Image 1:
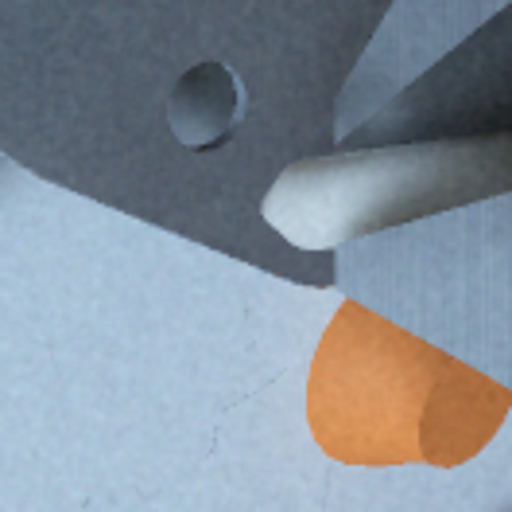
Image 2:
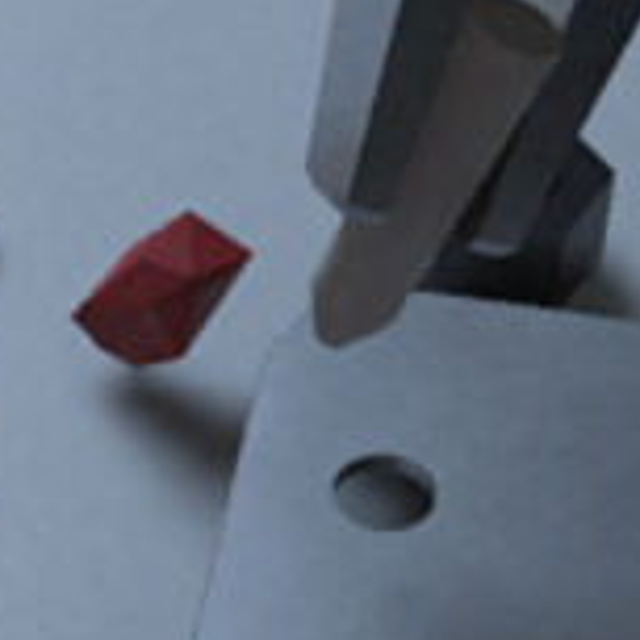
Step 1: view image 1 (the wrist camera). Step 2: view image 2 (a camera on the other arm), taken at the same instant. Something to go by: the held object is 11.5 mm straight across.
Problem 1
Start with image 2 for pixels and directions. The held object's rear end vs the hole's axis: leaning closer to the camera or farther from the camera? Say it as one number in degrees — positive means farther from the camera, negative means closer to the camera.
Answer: +4
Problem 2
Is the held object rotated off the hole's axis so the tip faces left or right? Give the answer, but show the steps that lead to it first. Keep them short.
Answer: Tip at x=329, y=336
30 mm back along its center line: x=437, y=156
If it were straight, that would be at x=340, y=144
The difference has a component of 97.6 px right
At about 8.79 px/mm, that's 97.6 / 8.79 = 11.1 mm
Its rear end leans asin(11.1 / 30) = 22° that way, so its tip points left
Answer: Left
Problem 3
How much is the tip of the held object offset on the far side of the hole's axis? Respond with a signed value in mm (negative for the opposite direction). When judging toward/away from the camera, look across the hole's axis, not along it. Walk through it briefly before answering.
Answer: Image 2: tip at x=329, y=336, hole at x=384, y=492
Image 1: tip at x=274, y=208, hole at x=208, y=107
Let g be the gap along the axis, d the offset away from image 2's camera, and s the offset to the right in image 2
s ≈ -8.2 mm
In image 2 it looks 18.3 mm out along the axis: 0.68 g + 0.73 d + 0.01 s = 18.3
In image 1 it looks 12.9 mm out along the axis: 0.58 g - 0.82 d - 0.03 s = 12.9
Solving: g = 24.8 mm, d = 2.1 mm
Answer: +2.1
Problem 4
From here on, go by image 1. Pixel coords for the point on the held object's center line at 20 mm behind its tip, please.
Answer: x=380, y=197
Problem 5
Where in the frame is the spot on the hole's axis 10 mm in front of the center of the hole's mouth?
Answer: x=246, y=125
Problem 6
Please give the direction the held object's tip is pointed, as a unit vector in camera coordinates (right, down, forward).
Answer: [-0.72, 0.00, 0.69]
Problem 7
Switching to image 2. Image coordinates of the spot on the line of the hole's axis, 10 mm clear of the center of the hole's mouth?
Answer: x=389, y=438
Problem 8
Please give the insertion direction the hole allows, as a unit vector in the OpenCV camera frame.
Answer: [-0.04, 0.71, 0.70]
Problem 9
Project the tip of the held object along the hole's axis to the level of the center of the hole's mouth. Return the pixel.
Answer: x=321, y=475
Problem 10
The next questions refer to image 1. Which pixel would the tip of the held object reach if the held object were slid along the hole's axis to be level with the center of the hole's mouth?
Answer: x=176, y=154
